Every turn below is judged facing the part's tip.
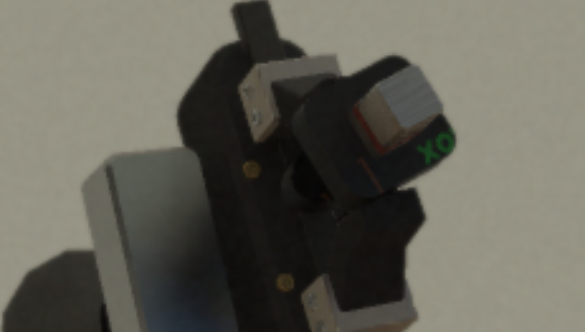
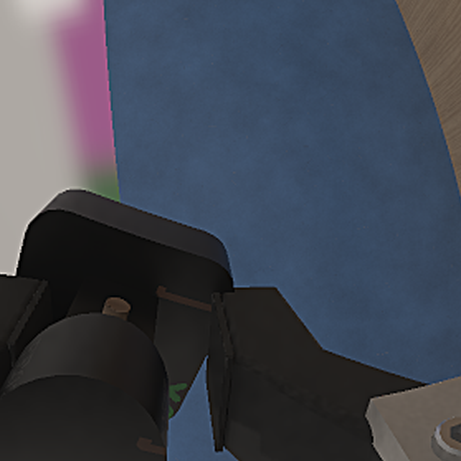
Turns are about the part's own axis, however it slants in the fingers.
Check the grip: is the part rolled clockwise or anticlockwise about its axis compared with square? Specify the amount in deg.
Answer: Anticlockwise, 17.2°
